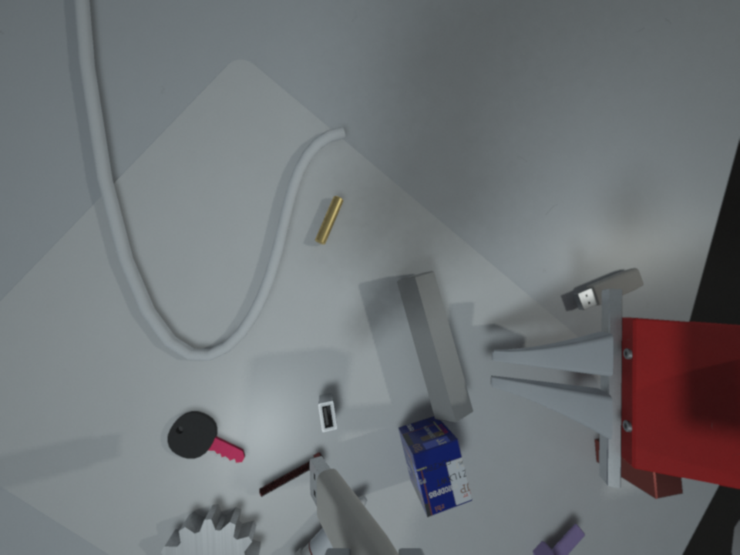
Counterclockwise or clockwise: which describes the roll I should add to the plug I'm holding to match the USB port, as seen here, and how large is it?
Counterclockwise, 8°.
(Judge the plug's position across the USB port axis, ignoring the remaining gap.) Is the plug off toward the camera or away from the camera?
toward the camera
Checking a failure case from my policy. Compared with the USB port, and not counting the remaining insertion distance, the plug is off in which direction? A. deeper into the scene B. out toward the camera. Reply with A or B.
B
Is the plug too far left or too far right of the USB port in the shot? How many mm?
Left, 4.9 mm
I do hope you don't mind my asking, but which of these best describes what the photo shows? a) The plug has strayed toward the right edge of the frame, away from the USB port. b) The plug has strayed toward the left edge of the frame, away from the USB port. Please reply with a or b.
b
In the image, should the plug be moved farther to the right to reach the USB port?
Yes
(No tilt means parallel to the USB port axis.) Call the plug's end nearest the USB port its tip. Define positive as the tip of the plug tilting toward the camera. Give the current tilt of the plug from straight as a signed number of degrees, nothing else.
-3
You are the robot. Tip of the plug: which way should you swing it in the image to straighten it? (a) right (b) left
a
